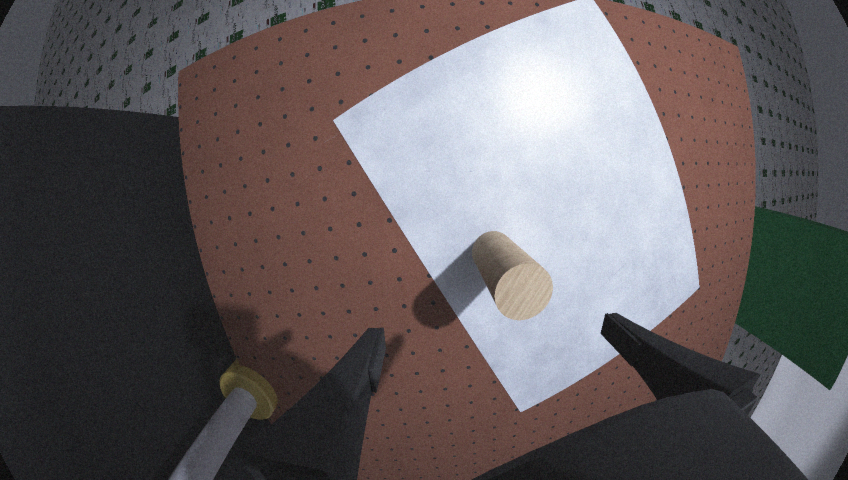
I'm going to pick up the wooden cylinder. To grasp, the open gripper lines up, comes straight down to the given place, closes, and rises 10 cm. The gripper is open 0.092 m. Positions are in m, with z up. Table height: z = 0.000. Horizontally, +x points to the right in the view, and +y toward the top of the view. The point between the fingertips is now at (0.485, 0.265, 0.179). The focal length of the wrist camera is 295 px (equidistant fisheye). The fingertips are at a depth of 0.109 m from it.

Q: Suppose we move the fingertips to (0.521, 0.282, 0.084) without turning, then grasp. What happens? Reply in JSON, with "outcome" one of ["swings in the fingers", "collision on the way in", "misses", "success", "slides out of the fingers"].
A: {"outcome": "misses"}

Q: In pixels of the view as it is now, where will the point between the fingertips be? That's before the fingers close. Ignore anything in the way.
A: (521, 237)

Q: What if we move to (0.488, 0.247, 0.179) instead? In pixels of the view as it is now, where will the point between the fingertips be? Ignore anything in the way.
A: (506, 368)

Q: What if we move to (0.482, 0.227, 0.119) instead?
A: (469, 336)

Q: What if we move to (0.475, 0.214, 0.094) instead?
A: (453, 332)

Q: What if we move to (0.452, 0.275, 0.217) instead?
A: (416, 381)

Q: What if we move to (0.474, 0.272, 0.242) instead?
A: (519, 460)

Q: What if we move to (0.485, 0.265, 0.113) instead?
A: (476, 276)

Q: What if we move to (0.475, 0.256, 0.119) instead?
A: (460, 293)

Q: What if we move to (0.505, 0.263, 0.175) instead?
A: (544, 330)
